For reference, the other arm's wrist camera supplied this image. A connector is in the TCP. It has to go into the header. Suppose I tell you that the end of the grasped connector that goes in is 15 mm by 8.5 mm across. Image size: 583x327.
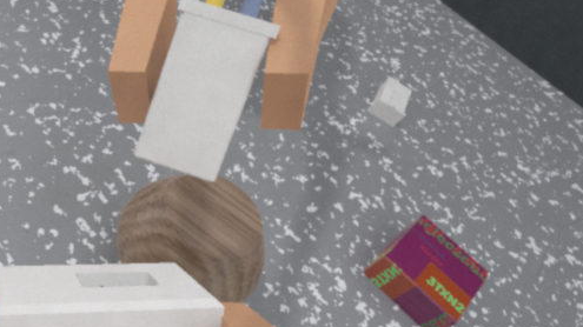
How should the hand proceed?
Tilt the connector's back end 15.7° left and 2.1° farther from the camera, pivoting on its tip. Roll it 20.8° counterclockwise, as seen from its back end. Move the connector 9.8 mm left and 4.2 mm farther from the camera. Then push it straight in.

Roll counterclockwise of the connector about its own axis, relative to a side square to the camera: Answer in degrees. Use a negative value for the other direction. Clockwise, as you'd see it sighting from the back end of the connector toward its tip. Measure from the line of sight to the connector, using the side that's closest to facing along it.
0.3

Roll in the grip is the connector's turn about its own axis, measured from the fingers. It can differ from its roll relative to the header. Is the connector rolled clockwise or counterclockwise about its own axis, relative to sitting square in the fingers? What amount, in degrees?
8.8° counterclockwise

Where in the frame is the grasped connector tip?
(174, 166)

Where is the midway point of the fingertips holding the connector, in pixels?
(203, 100)

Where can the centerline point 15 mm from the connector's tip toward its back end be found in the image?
(203, 85)

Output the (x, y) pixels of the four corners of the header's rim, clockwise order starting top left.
(75, 273), (147, 271), (160, 285), (82, 287)

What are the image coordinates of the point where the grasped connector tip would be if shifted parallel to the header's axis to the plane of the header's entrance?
(165, 289)
